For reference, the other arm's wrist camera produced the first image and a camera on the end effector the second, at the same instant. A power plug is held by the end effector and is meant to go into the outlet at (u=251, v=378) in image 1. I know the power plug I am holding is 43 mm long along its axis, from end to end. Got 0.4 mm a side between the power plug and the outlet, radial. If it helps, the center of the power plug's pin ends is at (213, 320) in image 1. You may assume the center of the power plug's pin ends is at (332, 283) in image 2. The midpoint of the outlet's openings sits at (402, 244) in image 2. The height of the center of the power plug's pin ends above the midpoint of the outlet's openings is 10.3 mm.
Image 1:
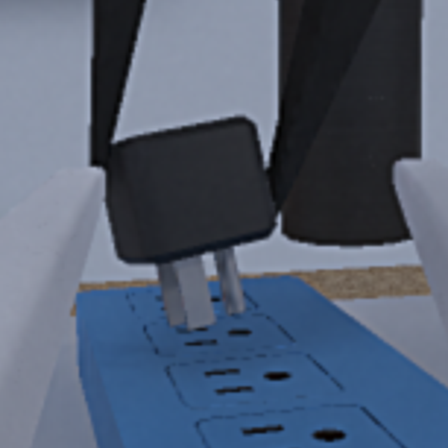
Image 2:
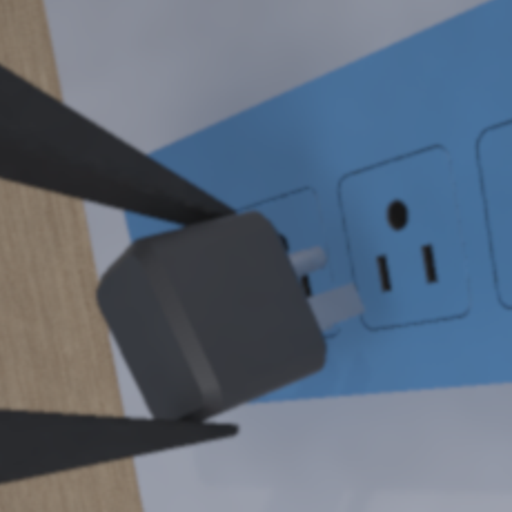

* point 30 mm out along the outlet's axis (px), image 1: (247, 241)
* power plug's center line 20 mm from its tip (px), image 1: (194, 233)
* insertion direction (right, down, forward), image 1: [0.03, 0.99, 0.12]
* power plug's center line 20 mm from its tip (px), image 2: (254, 309)
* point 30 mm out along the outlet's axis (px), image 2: (297, 251)
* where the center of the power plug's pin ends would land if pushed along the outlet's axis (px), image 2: (365, 279)
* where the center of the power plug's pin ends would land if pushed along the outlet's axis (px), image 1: (214, 365)
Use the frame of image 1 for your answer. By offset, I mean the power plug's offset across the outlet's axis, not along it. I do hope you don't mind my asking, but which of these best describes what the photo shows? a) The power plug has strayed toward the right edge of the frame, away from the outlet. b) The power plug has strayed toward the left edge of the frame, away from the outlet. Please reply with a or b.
b
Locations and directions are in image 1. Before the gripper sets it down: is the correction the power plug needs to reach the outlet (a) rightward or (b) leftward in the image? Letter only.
a
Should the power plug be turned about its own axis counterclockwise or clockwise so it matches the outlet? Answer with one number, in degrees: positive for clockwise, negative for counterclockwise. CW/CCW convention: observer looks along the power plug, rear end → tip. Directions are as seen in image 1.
11
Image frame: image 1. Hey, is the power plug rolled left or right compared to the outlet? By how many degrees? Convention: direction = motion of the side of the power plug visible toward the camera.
11° right
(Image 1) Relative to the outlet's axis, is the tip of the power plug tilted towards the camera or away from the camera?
towards
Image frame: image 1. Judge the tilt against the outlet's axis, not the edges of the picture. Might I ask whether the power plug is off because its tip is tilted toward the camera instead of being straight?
Yes
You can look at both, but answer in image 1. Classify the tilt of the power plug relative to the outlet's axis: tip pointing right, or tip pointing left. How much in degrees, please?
10° right
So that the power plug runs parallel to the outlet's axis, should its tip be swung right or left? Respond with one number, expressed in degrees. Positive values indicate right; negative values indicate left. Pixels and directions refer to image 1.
-10
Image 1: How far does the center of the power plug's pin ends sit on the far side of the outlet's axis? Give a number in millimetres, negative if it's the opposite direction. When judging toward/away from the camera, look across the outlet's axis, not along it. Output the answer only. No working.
11
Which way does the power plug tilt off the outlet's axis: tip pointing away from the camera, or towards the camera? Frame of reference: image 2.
towards
